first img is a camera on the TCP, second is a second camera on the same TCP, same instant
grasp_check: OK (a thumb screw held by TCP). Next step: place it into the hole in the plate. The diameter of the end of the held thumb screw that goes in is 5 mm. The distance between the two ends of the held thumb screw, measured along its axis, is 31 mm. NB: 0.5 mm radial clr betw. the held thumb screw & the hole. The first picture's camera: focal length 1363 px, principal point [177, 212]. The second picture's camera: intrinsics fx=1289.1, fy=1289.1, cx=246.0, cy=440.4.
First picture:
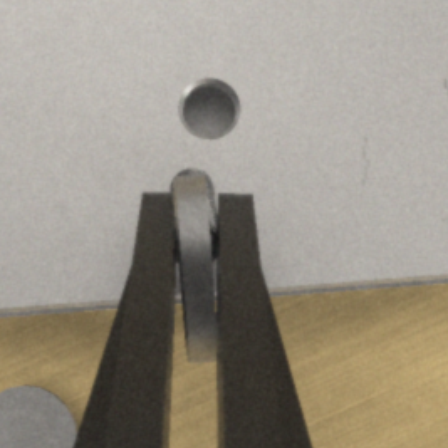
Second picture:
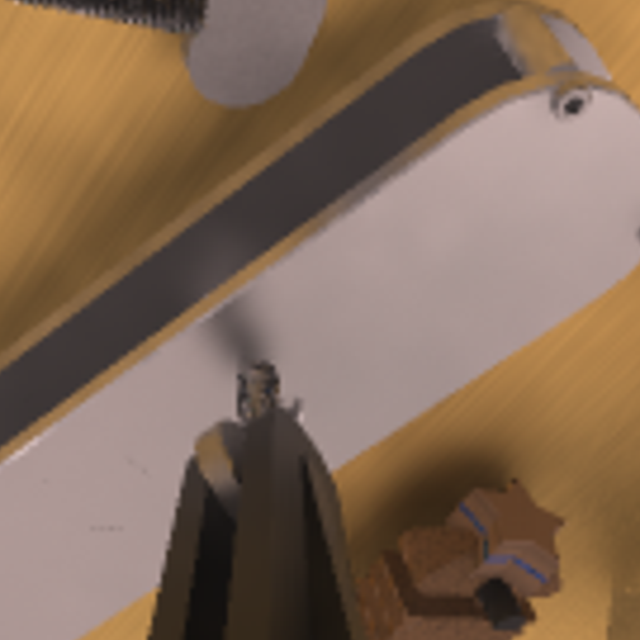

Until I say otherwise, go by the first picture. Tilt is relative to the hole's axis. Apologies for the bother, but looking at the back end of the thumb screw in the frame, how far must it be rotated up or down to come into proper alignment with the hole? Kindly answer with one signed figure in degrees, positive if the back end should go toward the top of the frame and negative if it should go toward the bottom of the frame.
+24.8°
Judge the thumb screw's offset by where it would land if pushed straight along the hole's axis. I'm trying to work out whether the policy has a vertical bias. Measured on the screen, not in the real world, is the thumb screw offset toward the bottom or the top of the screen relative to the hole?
Bottom
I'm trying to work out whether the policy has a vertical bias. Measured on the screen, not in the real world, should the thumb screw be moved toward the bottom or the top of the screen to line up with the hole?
Top
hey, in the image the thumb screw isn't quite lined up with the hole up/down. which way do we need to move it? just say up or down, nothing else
up
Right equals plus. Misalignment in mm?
-2.0 mm
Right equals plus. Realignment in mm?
2.0 mm
